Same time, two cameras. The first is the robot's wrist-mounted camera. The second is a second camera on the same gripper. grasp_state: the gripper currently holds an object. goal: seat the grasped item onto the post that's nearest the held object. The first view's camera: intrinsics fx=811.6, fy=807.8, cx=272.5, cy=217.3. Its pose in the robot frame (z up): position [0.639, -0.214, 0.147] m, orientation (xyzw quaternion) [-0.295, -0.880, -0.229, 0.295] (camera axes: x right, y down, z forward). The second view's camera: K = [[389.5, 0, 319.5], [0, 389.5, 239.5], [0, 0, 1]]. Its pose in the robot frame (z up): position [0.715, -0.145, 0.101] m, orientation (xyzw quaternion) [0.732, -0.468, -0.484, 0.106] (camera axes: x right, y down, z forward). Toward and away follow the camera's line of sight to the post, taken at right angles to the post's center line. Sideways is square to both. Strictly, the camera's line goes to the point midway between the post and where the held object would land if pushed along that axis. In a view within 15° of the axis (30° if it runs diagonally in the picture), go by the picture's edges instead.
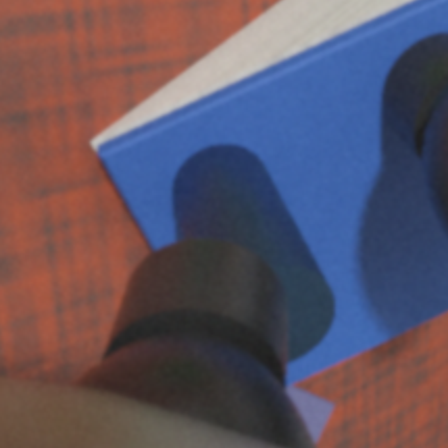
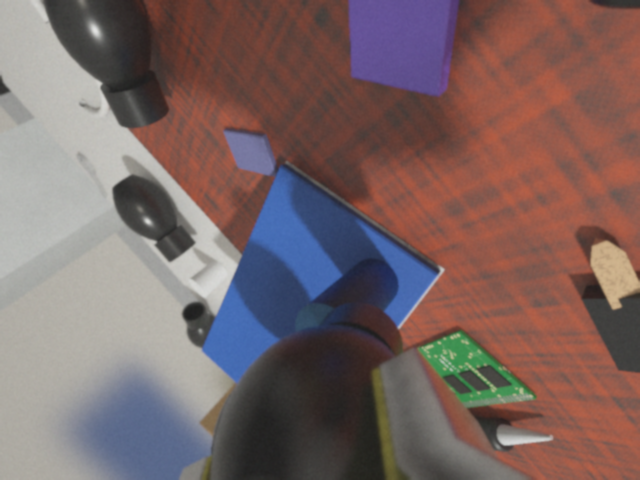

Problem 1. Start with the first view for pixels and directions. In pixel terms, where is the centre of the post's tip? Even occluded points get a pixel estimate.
(275, 318)

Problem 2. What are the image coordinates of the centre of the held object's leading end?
(206, 307)

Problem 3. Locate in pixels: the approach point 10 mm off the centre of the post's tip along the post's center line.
(291, 357)

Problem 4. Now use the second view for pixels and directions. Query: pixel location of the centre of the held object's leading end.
(359, 344)

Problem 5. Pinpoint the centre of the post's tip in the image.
(323, 334)

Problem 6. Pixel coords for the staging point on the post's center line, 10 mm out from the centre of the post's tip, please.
(308, 350)

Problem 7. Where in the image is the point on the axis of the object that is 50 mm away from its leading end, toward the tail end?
(312, 456)

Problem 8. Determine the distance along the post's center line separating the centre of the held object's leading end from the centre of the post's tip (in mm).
3.6 mm

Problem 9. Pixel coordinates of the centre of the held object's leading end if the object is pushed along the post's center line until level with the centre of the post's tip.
(363, 338)

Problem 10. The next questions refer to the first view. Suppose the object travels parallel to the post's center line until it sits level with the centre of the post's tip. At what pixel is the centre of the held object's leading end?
(202, 293)

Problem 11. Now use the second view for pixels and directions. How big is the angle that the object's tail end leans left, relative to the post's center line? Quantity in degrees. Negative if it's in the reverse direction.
-5

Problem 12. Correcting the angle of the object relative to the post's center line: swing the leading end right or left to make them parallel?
right

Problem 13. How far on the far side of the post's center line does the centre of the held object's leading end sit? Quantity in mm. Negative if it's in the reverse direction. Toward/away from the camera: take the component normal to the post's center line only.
-9.4

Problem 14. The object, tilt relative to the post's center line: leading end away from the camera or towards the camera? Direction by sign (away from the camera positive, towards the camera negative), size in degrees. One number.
15

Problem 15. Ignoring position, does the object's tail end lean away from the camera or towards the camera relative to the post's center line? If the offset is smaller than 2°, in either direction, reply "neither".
towards
